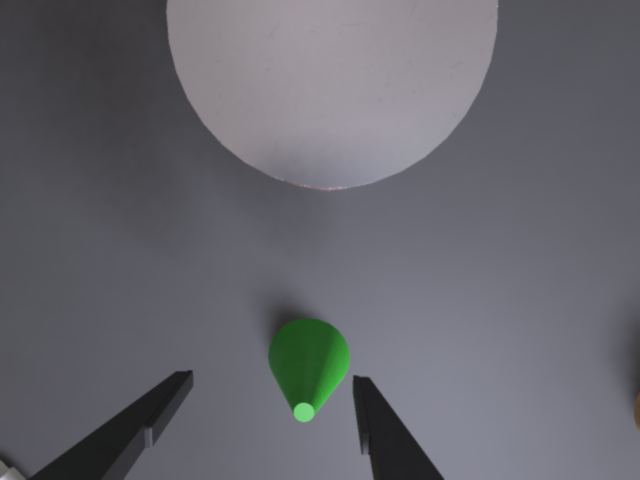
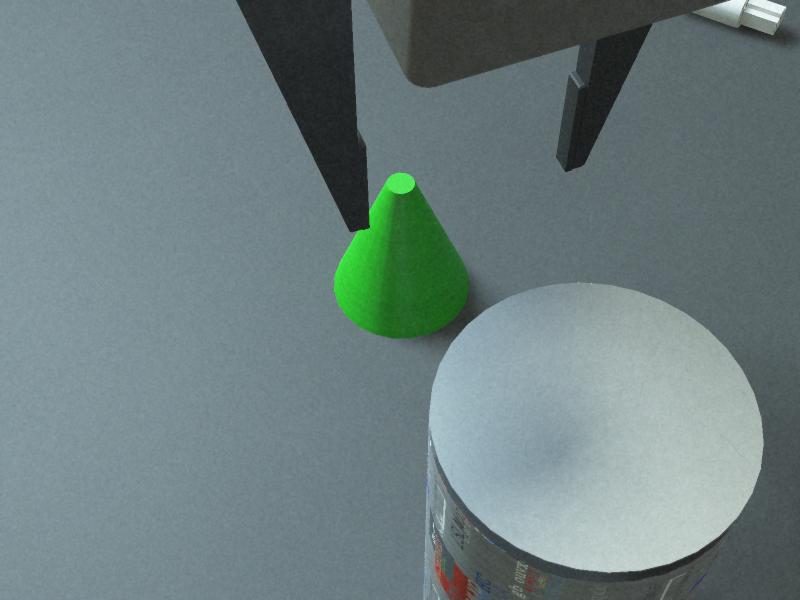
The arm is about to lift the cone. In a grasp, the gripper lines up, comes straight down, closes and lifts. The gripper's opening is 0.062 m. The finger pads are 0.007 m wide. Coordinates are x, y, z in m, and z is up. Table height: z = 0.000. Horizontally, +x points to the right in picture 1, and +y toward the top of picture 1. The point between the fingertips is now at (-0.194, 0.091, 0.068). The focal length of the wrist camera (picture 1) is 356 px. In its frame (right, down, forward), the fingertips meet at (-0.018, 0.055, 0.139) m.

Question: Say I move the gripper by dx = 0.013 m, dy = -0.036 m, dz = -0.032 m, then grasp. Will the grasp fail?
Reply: Yes
